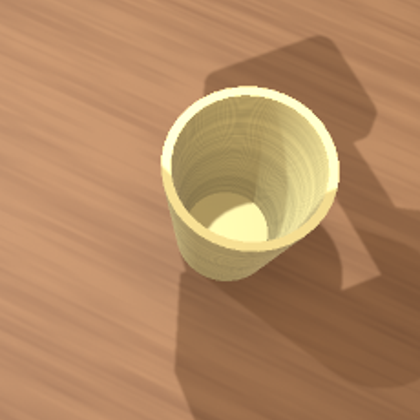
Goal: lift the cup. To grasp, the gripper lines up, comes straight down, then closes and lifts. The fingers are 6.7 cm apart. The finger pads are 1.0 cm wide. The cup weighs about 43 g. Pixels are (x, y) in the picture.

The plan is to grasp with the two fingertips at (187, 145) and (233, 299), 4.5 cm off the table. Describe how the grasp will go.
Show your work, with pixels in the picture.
Way in: a finger hits the cup at (205, 107).
Answer: A finger hits the cup on the way in.
